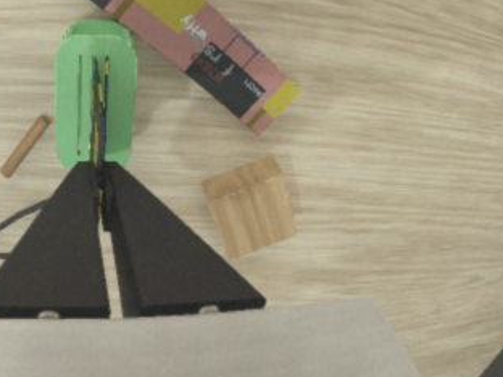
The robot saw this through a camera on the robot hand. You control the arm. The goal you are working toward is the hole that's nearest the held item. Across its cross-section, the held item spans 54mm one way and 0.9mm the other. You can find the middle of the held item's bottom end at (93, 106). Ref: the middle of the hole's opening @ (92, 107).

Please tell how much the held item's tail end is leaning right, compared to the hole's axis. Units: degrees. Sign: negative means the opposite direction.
4

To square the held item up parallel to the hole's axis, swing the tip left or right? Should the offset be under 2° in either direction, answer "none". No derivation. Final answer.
right

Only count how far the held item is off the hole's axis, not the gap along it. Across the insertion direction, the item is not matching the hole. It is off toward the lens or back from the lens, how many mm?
Toward the lens, 2 mm.

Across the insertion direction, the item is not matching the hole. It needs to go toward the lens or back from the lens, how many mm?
Back from the lens, 2 mm.

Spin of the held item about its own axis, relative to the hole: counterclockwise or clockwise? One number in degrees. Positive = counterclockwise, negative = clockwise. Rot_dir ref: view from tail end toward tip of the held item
-1

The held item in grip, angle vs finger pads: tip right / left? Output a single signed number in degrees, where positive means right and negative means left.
3
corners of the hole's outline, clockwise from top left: (92, 56), (95, 56), (92, 154), (89, 154)
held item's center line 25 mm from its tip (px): (94, 128)
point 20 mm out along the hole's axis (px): (90, 124)
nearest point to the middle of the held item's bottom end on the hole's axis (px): (92, 109)
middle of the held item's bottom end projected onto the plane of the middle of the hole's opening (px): (93, 105)
